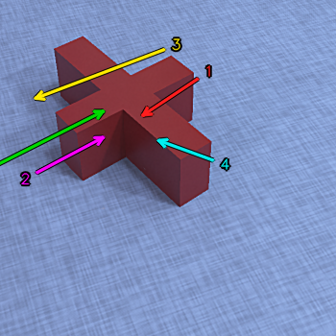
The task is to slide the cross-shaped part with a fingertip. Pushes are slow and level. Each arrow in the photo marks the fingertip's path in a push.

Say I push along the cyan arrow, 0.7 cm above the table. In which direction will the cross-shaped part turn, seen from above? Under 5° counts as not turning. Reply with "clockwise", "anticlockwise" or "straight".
clockwise
